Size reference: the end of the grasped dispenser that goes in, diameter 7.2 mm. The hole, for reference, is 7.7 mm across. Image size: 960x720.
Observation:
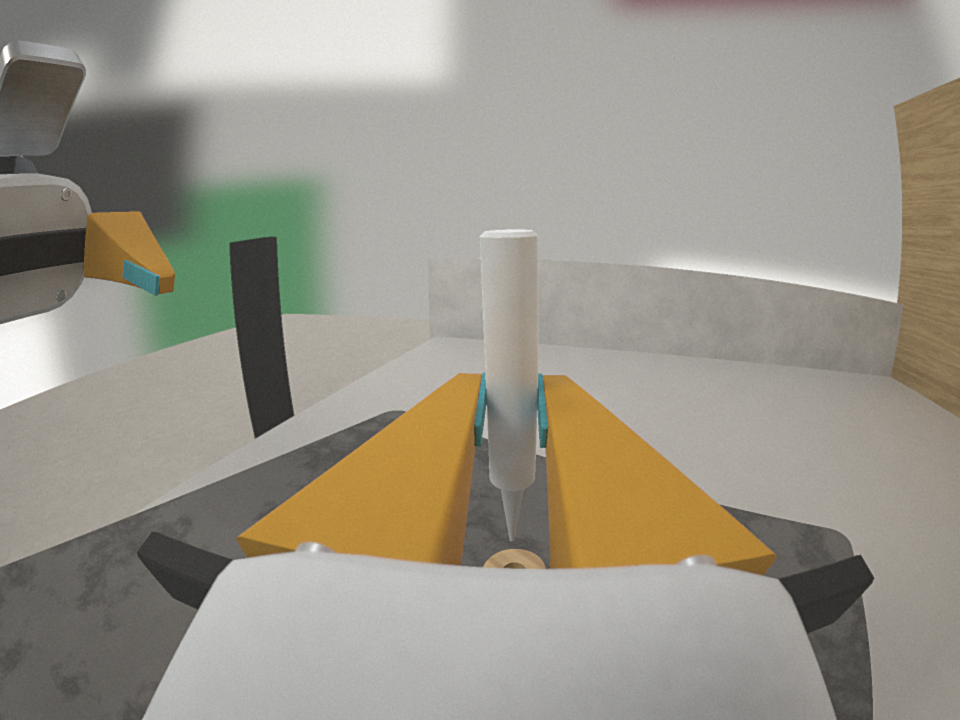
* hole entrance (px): (514, 571)
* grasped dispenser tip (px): (511, 539)
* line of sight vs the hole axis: 39°
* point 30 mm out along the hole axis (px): (511, 501)
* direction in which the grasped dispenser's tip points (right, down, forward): [0.04, 0.93, 0.37]
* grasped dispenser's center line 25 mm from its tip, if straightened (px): (508, 476)
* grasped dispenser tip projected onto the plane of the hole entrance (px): (512, 560)
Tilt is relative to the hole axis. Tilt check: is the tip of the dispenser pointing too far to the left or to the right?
left
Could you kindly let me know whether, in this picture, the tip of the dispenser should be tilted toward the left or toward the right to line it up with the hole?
The tip should be tilted toward the right.
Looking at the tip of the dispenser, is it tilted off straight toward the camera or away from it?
Away
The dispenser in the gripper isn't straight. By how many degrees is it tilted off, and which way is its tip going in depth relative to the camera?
2°, tip away from the camera
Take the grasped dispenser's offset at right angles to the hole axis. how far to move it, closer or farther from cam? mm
closer, 5 mm
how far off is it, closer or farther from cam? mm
farther, 5 mm
